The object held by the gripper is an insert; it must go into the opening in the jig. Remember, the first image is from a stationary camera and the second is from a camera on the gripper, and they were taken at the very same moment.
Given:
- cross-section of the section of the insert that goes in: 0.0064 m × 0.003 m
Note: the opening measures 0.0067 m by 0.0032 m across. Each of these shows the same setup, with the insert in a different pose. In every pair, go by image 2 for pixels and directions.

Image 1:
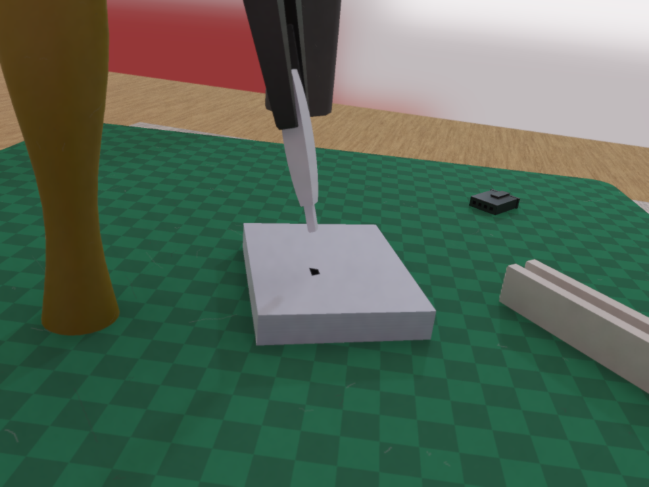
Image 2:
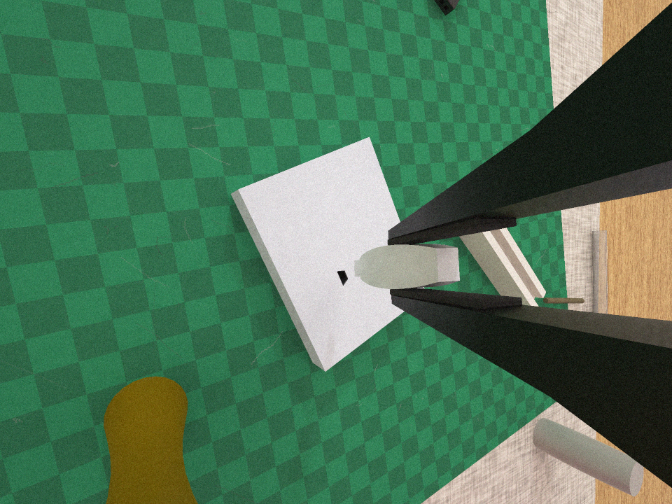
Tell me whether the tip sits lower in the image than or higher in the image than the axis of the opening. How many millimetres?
higher, 4 mm

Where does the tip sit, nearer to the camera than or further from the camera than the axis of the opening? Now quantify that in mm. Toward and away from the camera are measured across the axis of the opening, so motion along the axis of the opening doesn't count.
nearer, 4 mm

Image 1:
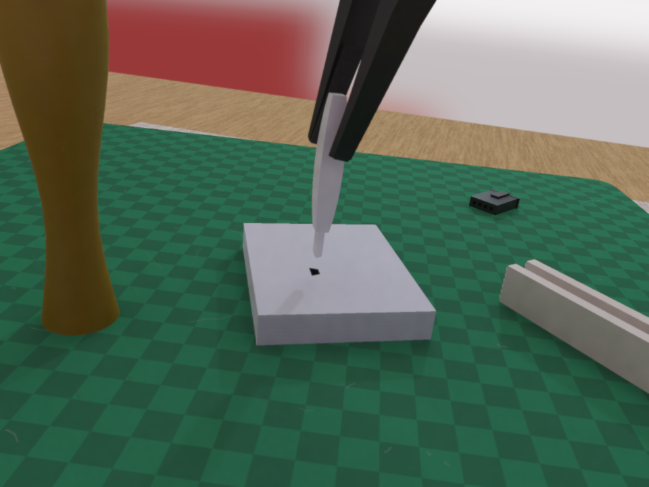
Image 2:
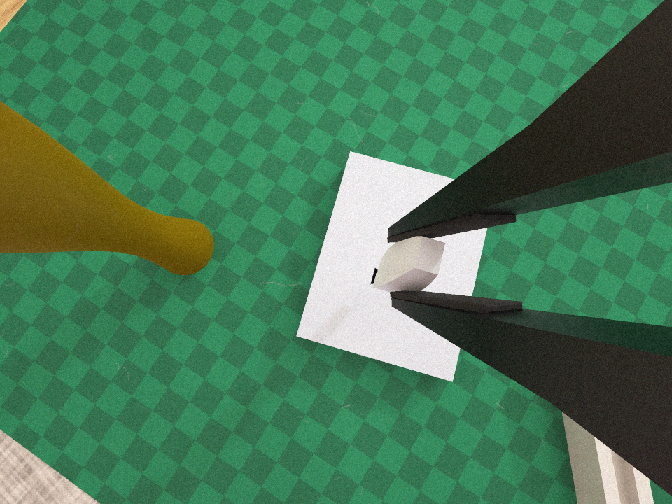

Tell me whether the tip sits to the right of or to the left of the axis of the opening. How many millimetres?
left, 1 mm

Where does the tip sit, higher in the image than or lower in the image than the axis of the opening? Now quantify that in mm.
lower, 2 mm

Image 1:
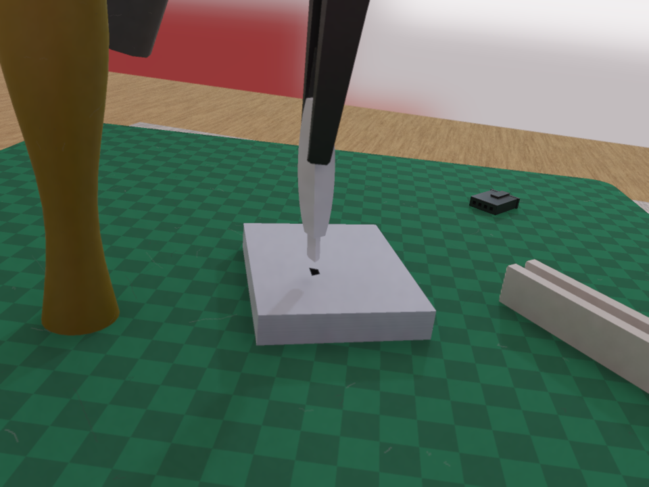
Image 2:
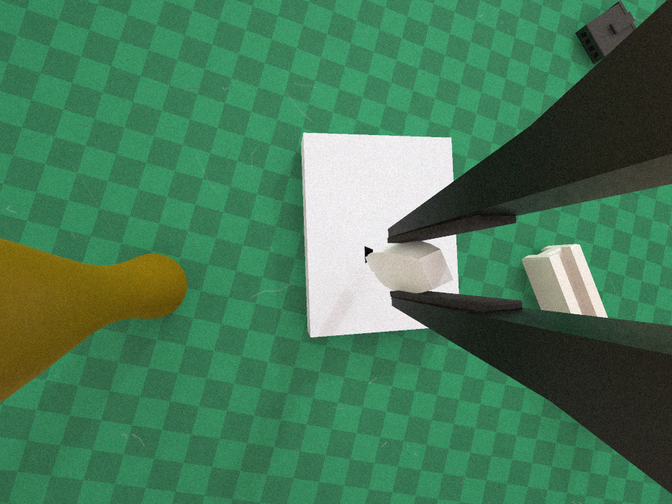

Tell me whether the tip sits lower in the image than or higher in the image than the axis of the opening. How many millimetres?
lower, 3 mm

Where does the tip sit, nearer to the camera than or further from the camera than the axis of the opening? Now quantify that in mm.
nearer, 2 mm

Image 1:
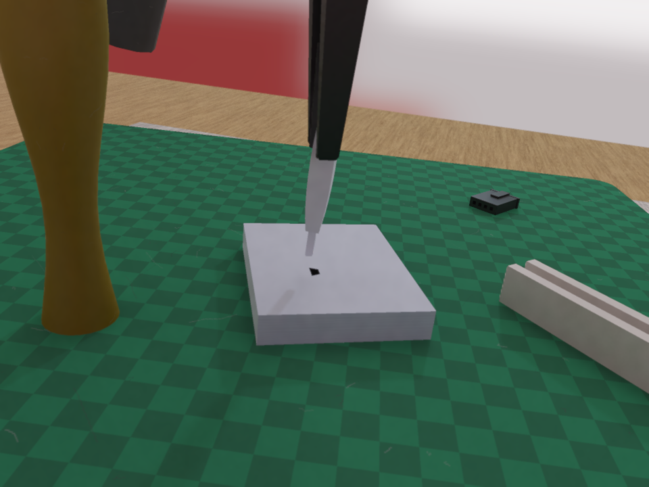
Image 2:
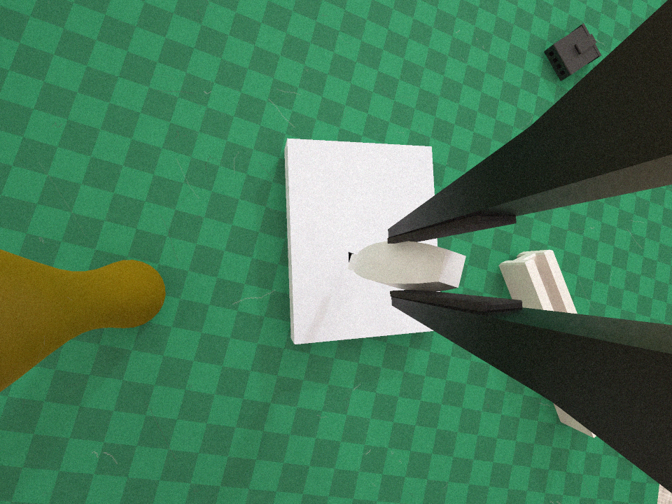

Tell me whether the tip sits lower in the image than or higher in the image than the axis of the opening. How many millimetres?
lower, 1 mm

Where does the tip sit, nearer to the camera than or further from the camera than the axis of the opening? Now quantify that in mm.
nearer, 3 mm
